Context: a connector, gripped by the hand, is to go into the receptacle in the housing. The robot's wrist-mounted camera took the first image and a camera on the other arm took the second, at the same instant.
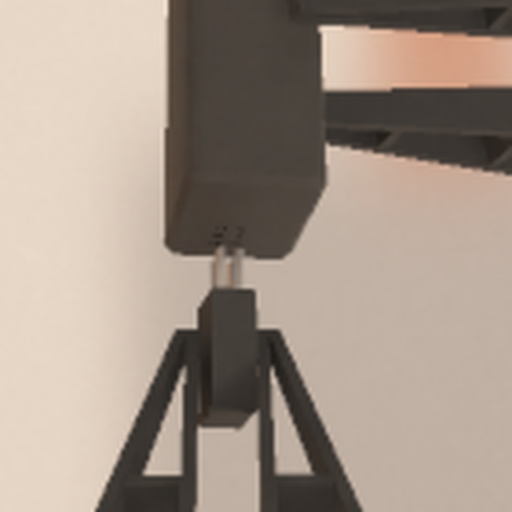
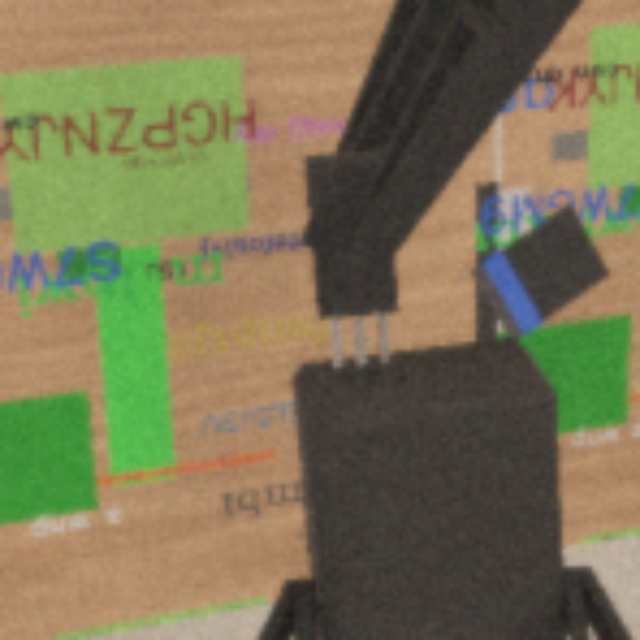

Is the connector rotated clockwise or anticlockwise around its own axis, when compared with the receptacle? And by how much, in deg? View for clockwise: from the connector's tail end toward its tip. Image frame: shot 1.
Clockwise, 5°
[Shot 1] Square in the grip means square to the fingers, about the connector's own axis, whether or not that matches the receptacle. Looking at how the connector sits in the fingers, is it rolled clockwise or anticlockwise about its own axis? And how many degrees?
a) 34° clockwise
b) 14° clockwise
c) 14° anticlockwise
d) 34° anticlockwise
b
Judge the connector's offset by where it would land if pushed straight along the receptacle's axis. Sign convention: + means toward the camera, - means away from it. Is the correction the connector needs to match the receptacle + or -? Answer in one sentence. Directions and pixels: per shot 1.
The correction is +.
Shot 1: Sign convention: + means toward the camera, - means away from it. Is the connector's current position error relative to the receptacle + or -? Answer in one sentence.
The error is -.
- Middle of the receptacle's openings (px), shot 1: (227, 236)
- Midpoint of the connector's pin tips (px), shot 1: (226, 256)
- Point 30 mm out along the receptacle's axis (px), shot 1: (229, 457)
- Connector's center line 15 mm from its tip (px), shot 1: (226, 362)
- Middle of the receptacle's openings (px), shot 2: (374, 377)
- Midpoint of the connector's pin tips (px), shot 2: (361, 359)
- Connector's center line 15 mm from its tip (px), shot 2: (351, 228)
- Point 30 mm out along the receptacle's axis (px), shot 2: (353, 110)
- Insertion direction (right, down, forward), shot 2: [0.05, 0.94, 0.32]
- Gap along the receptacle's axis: 2.3 mm
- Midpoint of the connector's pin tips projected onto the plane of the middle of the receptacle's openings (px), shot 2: (363, 378)
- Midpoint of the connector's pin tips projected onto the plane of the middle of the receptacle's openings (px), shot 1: (226, 240)
